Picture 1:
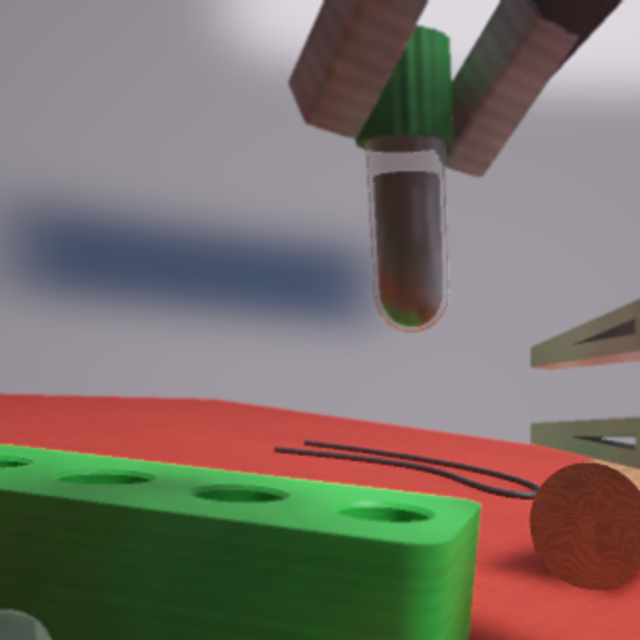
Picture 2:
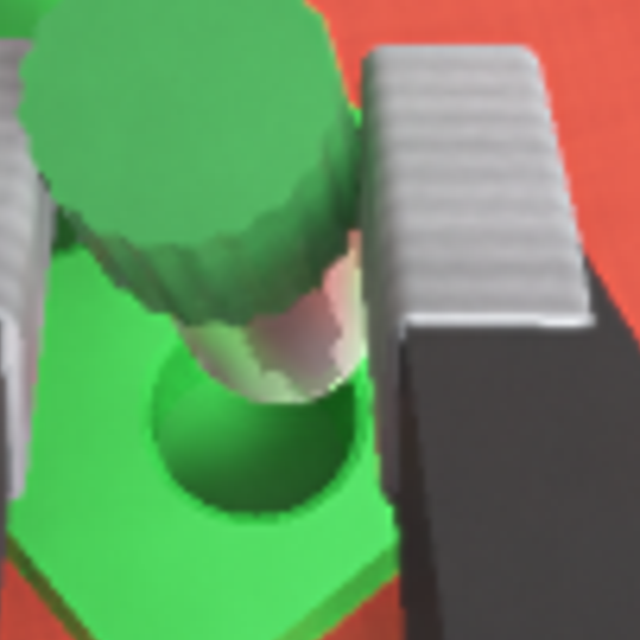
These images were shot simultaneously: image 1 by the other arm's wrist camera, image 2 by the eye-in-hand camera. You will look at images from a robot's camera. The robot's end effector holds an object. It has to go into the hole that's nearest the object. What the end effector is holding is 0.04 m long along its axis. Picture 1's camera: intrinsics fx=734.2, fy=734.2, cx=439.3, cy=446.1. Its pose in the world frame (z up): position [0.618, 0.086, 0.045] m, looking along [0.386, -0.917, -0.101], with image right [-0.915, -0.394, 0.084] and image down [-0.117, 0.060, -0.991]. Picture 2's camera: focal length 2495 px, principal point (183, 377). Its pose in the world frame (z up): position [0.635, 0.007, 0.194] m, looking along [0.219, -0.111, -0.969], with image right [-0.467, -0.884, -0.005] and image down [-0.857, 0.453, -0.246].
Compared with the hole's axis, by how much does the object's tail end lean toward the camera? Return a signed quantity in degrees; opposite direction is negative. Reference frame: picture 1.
6

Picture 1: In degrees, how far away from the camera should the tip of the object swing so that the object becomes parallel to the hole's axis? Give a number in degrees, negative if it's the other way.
-6

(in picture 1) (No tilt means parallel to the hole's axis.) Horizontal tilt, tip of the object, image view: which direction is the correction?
Left

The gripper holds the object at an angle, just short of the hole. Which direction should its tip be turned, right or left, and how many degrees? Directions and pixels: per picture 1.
Left, 7 degrees

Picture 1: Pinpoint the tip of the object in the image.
(413, 331)

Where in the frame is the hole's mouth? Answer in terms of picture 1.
(384, 511)

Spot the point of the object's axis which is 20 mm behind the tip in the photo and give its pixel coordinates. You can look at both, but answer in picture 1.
(407, 194)

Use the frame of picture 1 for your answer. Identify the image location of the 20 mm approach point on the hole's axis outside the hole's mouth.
(394, 383)

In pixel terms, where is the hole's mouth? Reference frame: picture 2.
(253, 410)

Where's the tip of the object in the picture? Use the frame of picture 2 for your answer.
(290, 328)

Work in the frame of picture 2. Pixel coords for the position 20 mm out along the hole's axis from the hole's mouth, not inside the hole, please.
(261, 335)

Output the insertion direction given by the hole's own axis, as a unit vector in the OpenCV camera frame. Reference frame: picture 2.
[0.00, 0.25, 0.97]

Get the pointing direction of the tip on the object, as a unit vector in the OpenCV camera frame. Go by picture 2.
[0.16, 0.24, 0.96]

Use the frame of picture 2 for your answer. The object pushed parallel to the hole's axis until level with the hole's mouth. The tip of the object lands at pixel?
(275, 435)

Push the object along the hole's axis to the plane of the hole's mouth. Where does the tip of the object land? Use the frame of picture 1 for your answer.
(398, 512)
